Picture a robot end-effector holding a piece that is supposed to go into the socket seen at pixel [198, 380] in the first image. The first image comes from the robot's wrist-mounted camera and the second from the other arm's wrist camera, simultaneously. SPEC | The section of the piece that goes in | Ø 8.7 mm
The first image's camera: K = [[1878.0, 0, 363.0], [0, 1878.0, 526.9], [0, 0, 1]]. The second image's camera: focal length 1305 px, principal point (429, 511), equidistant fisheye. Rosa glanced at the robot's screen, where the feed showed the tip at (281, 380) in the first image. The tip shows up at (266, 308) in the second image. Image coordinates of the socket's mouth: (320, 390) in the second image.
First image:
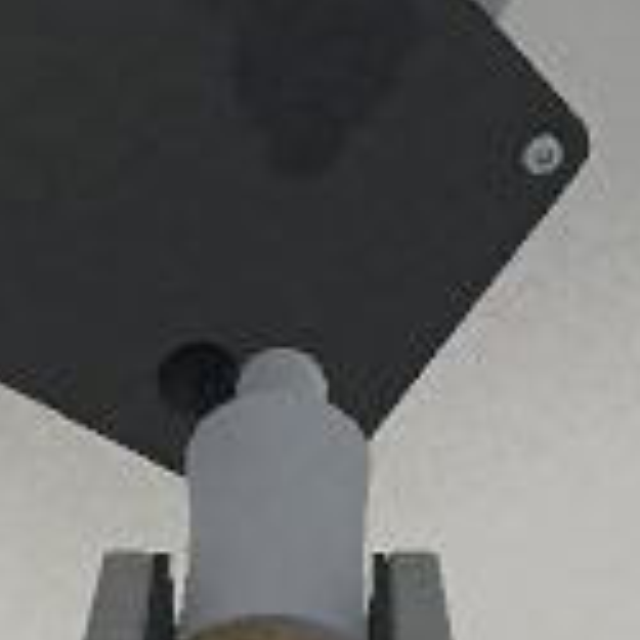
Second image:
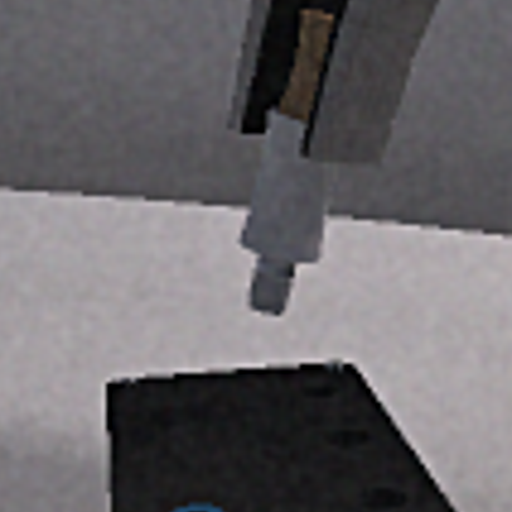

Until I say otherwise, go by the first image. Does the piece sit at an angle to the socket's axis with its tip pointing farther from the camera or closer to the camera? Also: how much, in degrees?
5 degrees closer
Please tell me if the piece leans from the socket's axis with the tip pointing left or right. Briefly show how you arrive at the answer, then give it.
Tip at (281, 380)
30 mm back along its center line: (275, 579)
If it were straight, that would be at (343, 538)
The difference has a component of 78.0 px left
At about 11.09 px/mm, that's 78.0 / 11.09 = 7.0 mm
Its rear end leans asin(7.0 / 30) = 13° that way, so its tip points right
Final answer: Right
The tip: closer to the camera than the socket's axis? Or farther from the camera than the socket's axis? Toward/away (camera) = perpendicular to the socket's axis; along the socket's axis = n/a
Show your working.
The first image: tip at (281, 380), socket at (198, 380)
The second image: tip at (266, 308), socket at (320, 390)
Let g be the gap along the axis, d the offset away from the first image's camera, and s the offset to the right in the first image
s ≈ 8.5 mm
In the first image it looks 2.5 mm out along the axis: 0.49 g + 0.87 d - 0.03 s = 2.5
In the second image it looks 18.8 mm out along the axis: 0.95 g + 0.26 d + 0.15 s = 18.8
Solving: g = 20.8 mm, d = -8.5 mm
Final answer: Closer
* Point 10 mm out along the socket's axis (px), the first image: (211, 423)
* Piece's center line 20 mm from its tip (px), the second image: (285, 222)
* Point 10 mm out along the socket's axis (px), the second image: (319, 349)
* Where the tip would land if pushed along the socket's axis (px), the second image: (269, 396)
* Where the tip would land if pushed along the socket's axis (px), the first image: (247, 293)
